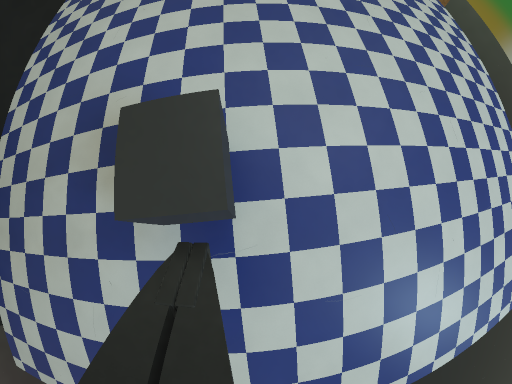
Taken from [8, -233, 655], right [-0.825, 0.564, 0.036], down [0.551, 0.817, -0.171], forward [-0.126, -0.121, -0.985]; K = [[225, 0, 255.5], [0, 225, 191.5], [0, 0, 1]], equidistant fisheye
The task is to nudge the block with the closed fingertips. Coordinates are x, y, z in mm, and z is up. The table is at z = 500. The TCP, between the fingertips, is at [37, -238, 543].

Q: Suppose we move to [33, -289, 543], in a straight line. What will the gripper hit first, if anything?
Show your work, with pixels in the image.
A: Path of the gripper's tip: [195, 254] to [152, 170]
Height above the table: 43 mm to 43 mm
After 13 mm, a finger hits the block at [167, 218].
Answer: The block

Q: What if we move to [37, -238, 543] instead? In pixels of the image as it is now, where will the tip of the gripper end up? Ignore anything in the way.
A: [195, 254]

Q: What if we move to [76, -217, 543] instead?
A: [160, 321]
